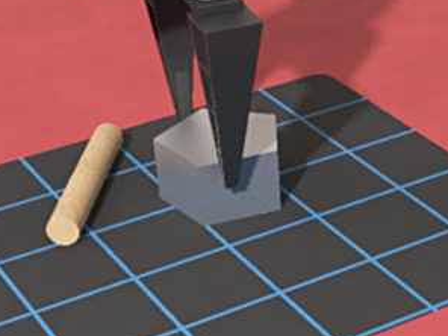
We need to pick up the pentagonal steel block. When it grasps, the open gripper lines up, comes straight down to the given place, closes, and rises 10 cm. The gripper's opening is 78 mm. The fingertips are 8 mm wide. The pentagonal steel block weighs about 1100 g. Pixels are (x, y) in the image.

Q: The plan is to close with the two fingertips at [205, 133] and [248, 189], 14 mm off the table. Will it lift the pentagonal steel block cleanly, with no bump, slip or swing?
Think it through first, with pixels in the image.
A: Way in: a finger hits the pentagonal steel block at [251, 151].
Answer: No.
